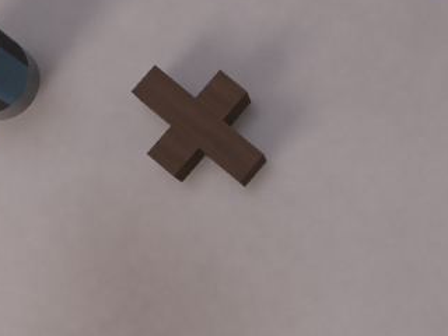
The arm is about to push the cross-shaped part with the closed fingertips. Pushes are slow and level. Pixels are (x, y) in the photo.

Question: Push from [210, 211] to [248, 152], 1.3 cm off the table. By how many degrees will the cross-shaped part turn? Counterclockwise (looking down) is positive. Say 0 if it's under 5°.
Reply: 24
